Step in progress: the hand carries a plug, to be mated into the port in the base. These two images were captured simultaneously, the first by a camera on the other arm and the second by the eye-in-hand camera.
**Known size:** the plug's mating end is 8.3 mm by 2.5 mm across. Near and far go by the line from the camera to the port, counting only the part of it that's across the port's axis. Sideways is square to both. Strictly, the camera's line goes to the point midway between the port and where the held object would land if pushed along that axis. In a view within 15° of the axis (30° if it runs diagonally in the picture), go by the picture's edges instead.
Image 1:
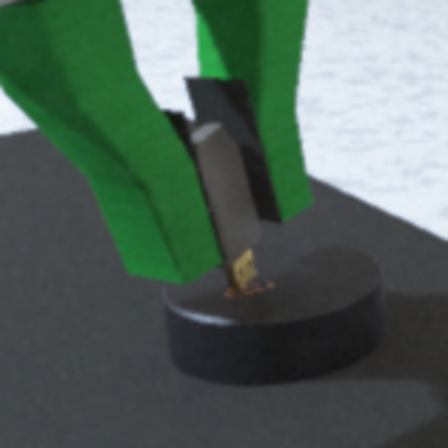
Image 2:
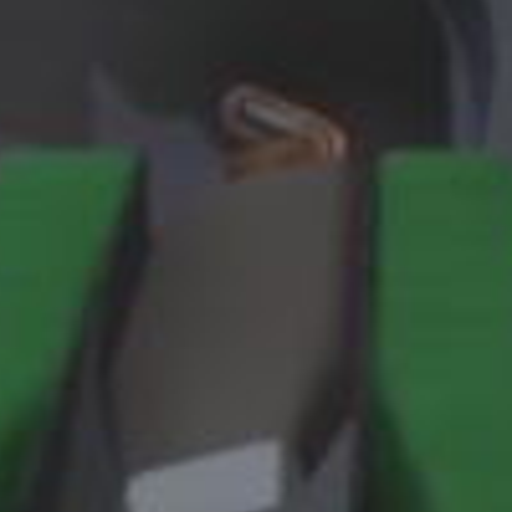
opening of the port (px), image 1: (249, 289)
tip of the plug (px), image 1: (243, 282)
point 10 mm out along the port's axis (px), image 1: (245, 241)
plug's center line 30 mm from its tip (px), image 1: (204, 144)
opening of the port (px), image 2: (282, 127)
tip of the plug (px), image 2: (274, 155)
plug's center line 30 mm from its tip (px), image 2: (221, 457)
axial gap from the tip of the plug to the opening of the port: 0.8 mm
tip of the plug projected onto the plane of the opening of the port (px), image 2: (277, 150)
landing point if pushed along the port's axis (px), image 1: (243, 286)
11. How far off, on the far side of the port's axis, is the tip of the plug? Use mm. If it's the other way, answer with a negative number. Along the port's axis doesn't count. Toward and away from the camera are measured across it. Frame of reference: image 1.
1.7
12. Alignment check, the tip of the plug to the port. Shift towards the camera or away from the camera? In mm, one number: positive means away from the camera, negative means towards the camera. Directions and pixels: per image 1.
-1.7
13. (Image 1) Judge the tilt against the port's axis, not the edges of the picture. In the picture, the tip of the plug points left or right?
right
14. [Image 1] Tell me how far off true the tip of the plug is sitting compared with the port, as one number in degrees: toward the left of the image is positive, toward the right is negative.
-9°
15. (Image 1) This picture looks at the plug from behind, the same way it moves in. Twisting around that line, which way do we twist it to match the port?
Clockwise.
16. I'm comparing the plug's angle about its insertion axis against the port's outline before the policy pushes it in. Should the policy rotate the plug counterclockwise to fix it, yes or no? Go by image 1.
No.
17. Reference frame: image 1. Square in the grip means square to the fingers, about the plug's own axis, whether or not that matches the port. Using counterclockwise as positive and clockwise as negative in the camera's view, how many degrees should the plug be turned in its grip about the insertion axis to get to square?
-17°
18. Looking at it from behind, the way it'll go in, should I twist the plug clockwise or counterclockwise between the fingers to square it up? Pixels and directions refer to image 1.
clockwise
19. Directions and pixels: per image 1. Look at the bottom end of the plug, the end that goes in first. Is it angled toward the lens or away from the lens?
away
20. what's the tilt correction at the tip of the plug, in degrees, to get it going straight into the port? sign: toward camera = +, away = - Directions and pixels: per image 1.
+4°
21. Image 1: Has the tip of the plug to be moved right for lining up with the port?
yes
